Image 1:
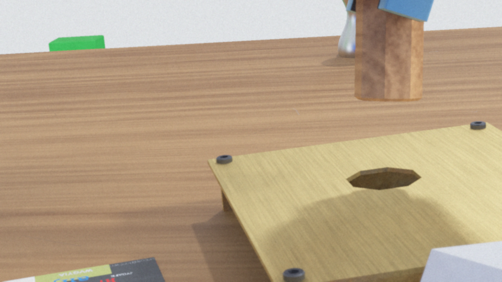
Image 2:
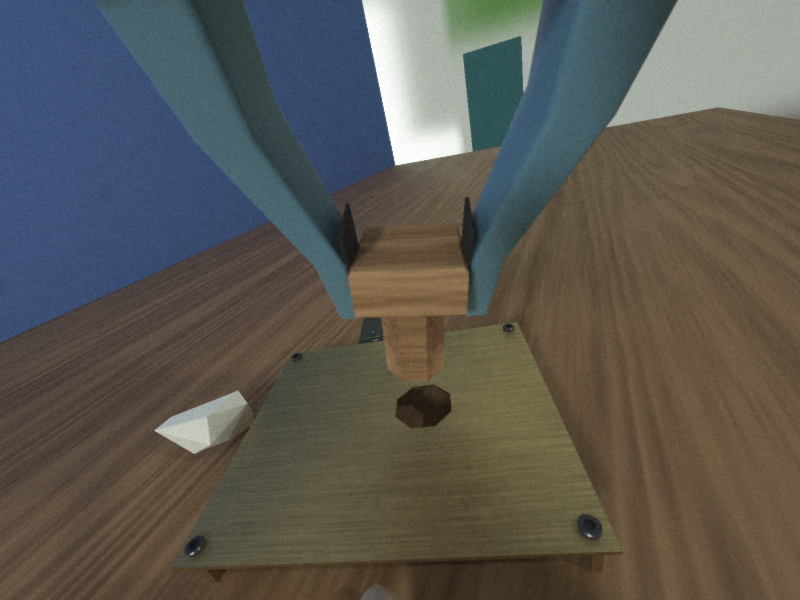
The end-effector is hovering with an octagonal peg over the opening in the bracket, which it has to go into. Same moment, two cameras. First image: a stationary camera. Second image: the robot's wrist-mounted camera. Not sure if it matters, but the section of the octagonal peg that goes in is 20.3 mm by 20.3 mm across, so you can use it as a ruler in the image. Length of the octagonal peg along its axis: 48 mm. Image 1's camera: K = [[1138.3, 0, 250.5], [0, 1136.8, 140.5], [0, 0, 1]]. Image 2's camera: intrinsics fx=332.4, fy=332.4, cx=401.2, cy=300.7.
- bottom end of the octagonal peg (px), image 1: (388, 99)
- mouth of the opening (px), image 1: (383, 178)
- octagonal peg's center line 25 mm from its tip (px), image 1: (389, 22)
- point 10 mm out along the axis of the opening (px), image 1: (381, 148)
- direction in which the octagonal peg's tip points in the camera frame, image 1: [-0.01, 1.00, 0.10]
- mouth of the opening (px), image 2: (423, 404)
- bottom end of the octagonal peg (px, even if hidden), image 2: (415, 361)
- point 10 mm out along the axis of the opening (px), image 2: (418, 386)
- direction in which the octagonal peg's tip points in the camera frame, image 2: [0.07, 0.81, 0.58]
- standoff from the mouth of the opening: 25.6 mm
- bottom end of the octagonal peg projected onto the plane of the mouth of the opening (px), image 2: (427, 411)
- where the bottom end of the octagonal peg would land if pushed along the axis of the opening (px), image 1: (392, 175)
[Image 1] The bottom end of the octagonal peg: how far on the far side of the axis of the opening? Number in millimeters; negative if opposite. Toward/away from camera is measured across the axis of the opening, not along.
2.7
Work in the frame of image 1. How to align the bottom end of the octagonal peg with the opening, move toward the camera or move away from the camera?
toward
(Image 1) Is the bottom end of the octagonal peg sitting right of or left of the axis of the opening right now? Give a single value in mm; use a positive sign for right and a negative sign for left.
3.0
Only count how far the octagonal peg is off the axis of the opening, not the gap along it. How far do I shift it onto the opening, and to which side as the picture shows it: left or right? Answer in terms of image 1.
3.0 mm to the left
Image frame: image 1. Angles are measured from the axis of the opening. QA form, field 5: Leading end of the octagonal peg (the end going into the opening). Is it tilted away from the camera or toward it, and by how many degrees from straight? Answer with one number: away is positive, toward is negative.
-10°
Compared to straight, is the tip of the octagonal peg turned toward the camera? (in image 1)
Yes
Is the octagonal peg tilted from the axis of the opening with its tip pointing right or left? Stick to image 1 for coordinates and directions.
left
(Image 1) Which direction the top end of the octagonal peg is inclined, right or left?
It is inclined to the right.
